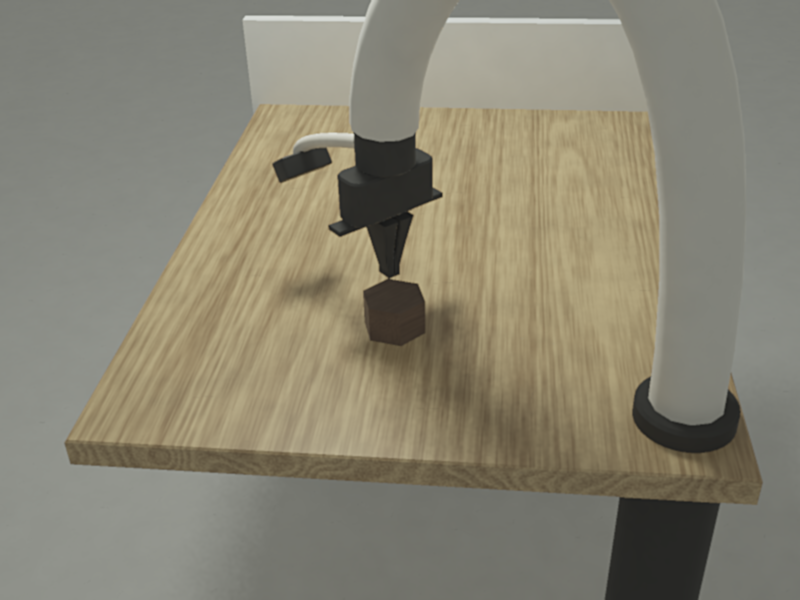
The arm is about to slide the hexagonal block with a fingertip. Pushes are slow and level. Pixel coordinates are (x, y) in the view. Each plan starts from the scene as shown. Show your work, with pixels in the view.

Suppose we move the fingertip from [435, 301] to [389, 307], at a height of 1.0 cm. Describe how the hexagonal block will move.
Center of mass: [394, 311]
Looking along the push, its line passes 2.1 cm right of the center of mass.
Pushing on the right turns it counterclockwise.
Answer: It slides, and turns counterclockwise by about 40° (seen from above).

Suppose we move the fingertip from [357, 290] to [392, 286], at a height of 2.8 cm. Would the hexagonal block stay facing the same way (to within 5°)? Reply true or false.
Center of mass: [394, 311]
Looking along the push, its line passes 3.2 cm left of the center of mass.
Pushing on the left turns it clockwise.
Answer: false

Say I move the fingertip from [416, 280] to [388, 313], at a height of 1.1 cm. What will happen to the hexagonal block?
Center of mass: [394, 311]
Looking along the push, its line passes 1.0 cm right of the center of mass.
Pushing on the right turns it counterclockwise.
Answer: It slides, and turns counterclockwise by about 20° (seen from above).
